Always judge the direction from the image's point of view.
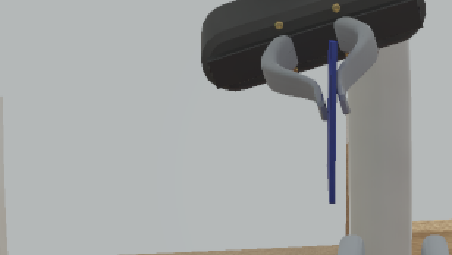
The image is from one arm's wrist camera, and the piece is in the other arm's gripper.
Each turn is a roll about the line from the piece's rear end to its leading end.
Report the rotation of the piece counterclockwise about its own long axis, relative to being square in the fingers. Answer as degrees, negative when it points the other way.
-18
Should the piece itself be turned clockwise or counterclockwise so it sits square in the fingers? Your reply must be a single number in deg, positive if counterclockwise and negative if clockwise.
18
